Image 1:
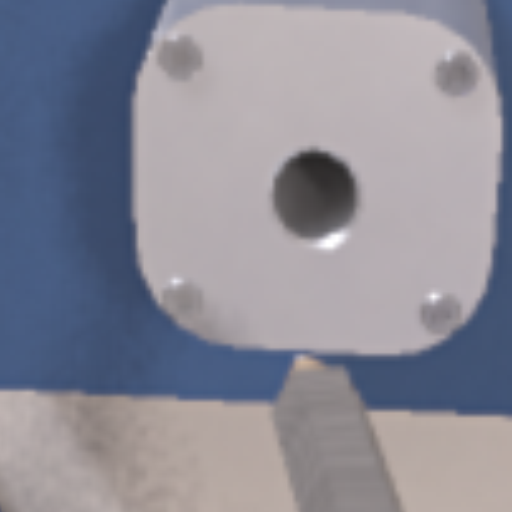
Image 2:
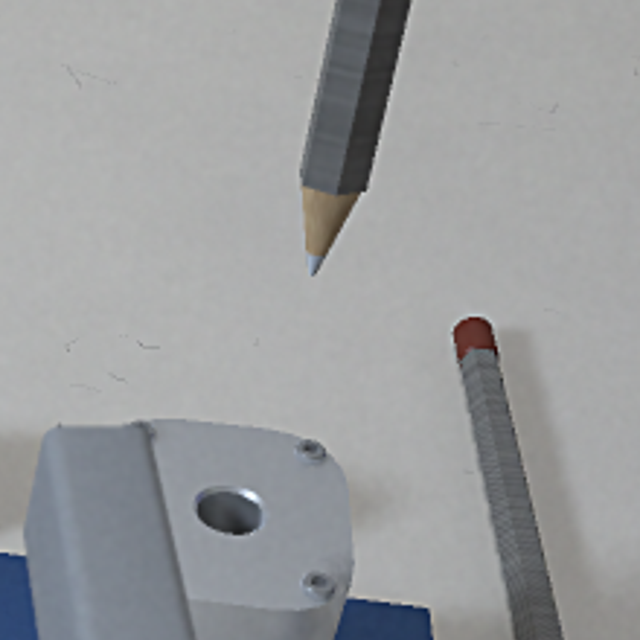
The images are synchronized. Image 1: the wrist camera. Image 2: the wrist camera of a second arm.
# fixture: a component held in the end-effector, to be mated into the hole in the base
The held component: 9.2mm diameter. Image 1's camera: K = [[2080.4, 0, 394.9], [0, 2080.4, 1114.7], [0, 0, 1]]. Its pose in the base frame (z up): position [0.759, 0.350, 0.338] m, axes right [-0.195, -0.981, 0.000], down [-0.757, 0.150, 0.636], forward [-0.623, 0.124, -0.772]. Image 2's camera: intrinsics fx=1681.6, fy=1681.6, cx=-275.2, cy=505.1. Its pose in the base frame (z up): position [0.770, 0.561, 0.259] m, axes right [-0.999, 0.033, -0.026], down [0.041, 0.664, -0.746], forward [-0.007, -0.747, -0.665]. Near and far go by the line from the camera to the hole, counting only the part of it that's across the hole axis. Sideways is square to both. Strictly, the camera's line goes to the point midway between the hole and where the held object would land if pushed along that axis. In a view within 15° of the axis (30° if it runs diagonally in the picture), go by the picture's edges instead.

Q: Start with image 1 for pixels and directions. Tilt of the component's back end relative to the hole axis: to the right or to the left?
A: right
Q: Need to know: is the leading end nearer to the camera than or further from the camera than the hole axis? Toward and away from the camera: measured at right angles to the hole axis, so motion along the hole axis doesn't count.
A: further
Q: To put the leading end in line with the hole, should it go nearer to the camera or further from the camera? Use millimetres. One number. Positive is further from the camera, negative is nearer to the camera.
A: -3.3
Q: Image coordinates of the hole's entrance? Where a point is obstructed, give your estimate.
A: (314,197)
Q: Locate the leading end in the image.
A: (301,359)
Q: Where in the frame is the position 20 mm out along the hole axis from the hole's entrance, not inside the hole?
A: (309,252)
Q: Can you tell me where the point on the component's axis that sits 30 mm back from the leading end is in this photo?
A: (341,482)
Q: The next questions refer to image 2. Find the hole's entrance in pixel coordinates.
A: (231,509)
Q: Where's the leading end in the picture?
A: (311,274)
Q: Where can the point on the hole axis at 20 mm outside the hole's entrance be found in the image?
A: (255,406)
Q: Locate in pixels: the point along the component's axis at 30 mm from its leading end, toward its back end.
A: (360,55)
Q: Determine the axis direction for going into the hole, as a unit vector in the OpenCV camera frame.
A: [0.03, 0.75, 0.66]
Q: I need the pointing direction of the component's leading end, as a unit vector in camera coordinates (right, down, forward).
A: [-0.01, 0.84, 0.55]
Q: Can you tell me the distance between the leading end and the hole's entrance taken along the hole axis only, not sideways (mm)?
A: 43.0 mm
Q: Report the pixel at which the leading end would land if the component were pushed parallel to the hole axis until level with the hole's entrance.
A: (253,511)
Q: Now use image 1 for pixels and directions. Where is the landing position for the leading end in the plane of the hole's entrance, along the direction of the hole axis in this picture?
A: (314,227)
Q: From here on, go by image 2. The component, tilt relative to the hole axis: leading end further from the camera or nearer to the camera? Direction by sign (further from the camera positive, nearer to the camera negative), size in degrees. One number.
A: -9
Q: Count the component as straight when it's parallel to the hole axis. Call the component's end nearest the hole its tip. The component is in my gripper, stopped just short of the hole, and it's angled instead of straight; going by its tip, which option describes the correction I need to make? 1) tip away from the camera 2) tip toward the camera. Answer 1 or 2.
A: 1
